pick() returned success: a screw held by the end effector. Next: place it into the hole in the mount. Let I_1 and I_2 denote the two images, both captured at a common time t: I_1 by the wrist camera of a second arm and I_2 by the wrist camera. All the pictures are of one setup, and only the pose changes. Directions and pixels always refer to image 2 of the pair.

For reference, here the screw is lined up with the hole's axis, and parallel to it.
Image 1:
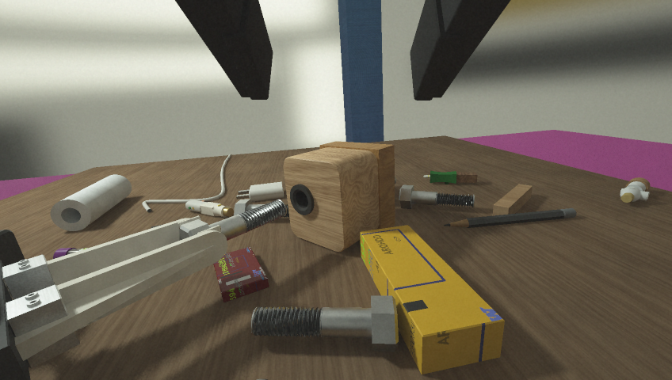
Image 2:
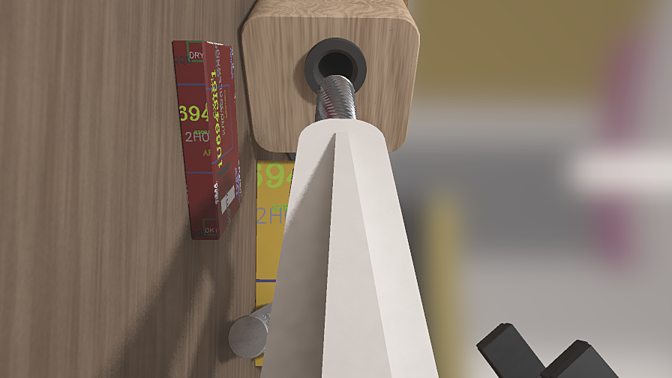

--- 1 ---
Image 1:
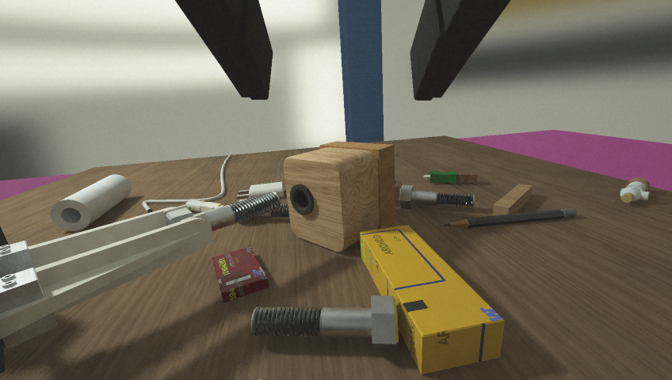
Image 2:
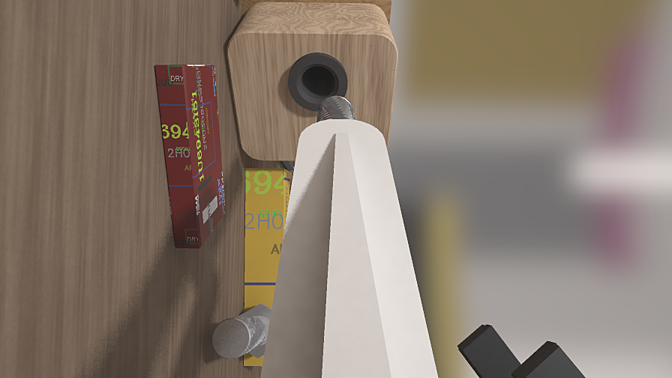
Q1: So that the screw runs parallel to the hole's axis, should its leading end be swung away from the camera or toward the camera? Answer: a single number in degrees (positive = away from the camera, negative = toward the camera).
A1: -7

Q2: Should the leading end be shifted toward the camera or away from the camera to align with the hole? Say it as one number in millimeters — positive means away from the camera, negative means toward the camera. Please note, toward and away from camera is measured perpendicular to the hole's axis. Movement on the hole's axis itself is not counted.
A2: -1
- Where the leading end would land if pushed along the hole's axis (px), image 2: (335, 86)

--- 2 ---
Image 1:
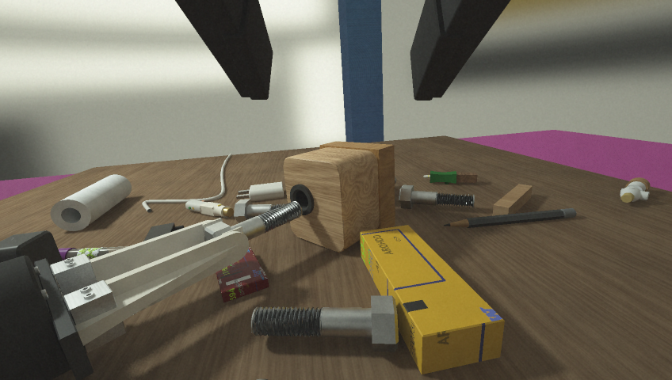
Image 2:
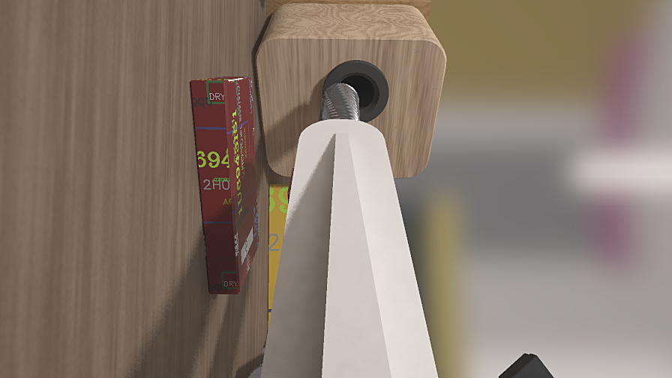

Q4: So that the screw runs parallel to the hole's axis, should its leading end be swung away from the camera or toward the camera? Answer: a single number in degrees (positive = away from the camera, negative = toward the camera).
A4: -3

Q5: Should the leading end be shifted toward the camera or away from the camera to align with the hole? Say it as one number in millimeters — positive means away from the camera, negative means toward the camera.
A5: 1
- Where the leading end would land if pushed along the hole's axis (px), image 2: (340, 95)

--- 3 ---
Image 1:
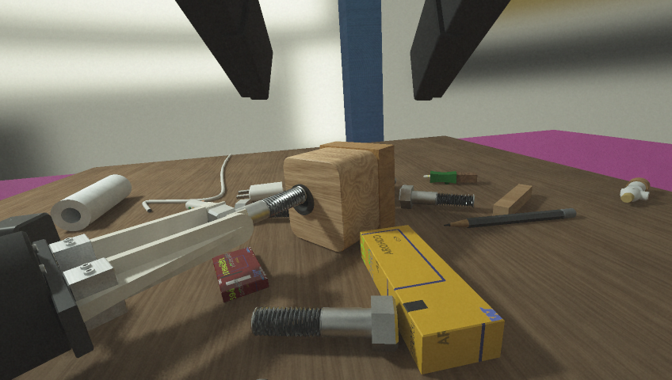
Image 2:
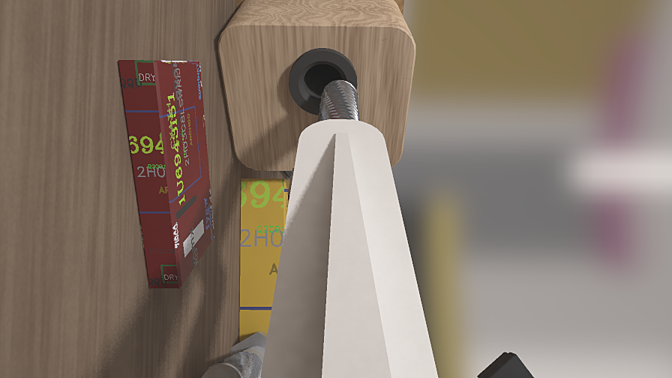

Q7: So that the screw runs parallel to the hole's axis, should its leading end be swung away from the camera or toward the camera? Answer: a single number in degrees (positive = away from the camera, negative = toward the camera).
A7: -2

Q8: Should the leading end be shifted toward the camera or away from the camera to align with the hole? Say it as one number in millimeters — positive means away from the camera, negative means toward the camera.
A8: -4
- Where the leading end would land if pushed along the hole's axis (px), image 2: (339, 94)

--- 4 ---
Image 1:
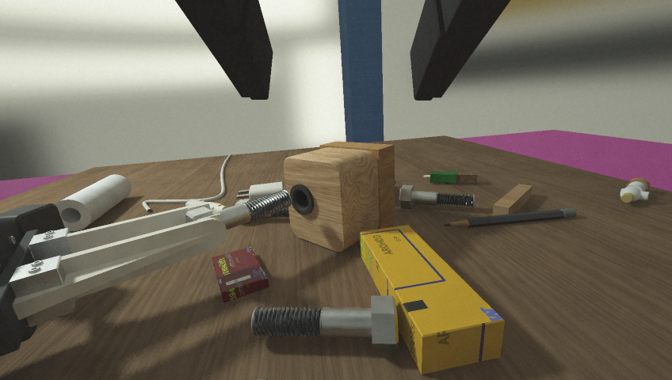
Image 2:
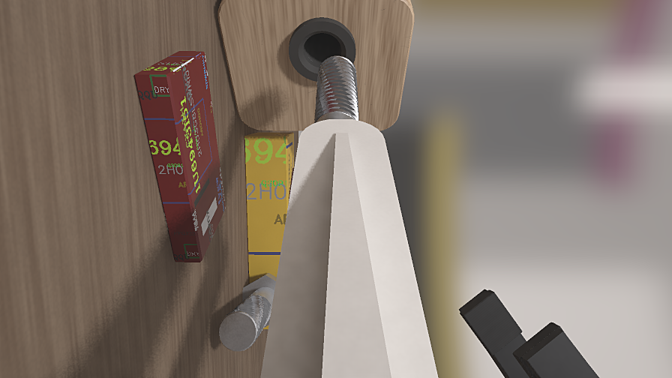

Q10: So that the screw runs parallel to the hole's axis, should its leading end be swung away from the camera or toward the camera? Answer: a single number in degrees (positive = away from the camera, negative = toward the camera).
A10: -5

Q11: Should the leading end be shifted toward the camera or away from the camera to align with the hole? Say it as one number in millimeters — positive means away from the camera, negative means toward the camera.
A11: 0
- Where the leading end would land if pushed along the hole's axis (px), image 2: (336, 53)
